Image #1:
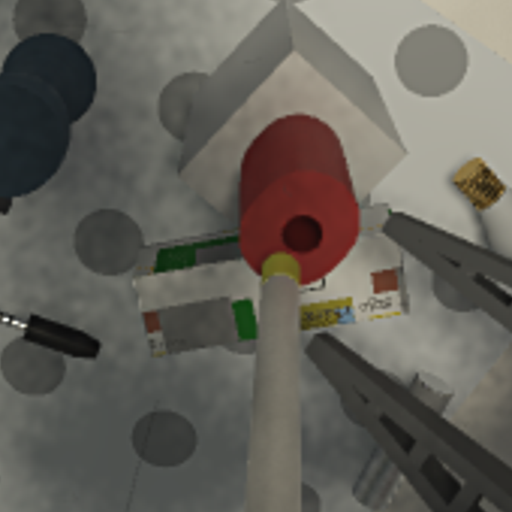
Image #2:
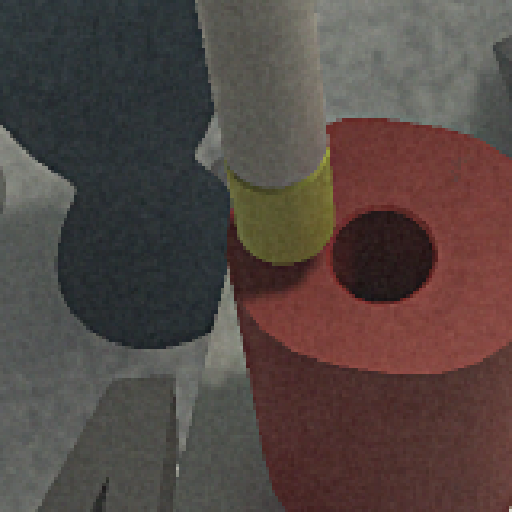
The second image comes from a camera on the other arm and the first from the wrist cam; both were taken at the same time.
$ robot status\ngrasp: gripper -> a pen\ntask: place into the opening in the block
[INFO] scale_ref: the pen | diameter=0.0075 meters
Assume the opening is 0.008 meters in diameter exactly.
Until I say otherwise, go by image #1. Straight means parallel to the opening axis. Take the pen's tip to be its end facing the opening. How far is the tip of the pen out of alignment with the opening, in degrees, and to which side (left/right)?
2 degrees, right

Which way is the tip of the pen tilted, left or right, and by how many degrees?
Right, 2 degrees

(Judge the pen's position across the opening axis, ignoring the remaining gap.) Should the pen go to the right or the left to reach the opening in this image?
The right

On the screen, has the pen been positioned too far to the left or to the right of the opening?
It has been positioned too far to the left.

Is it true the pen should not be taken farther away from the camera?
Yes

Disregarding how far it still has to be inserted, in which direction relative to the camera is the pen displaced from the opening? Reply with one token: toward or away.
away
